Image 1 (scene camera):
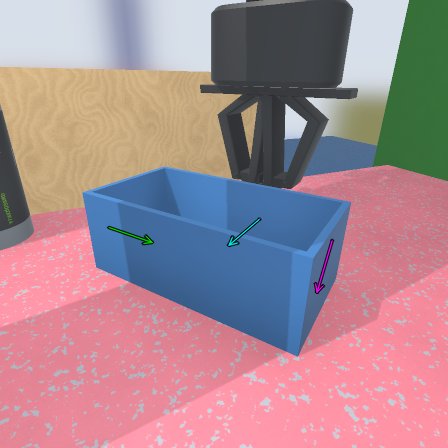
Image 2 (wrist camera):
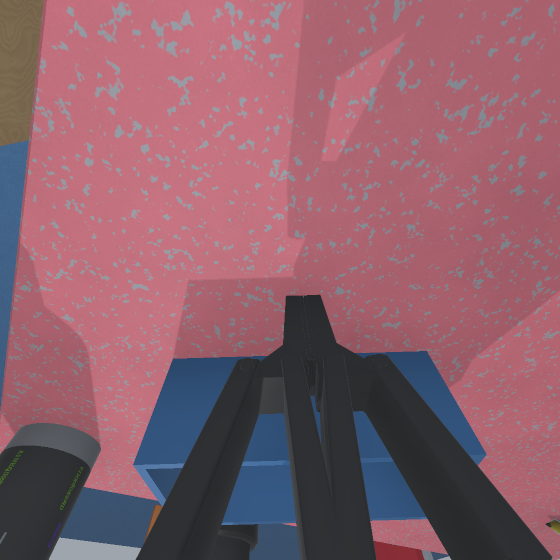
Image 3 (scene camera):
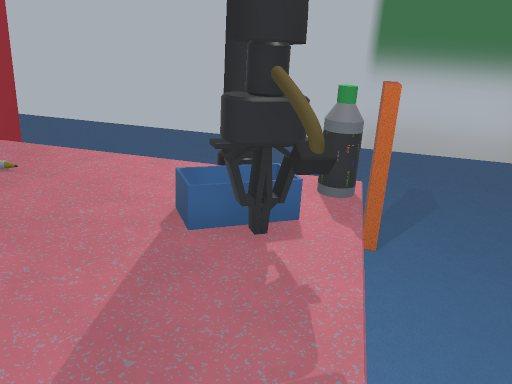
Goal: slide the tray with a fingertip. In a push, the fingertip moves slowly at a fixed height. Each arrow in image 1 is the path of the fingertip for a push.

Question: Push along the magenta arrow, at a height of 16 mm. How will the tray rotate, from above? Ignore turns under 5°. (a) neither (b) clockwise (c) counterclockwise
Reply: b
